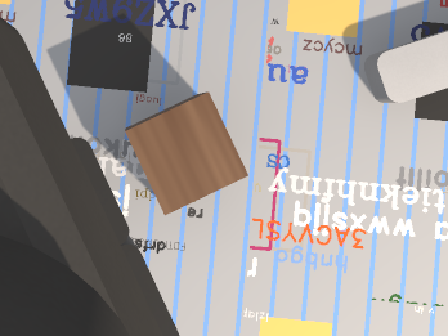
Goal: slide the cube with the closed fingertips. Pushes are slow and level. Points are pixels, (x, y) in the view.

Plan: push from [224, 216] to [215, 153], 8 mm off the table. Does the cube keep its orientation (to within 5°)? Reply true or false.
false
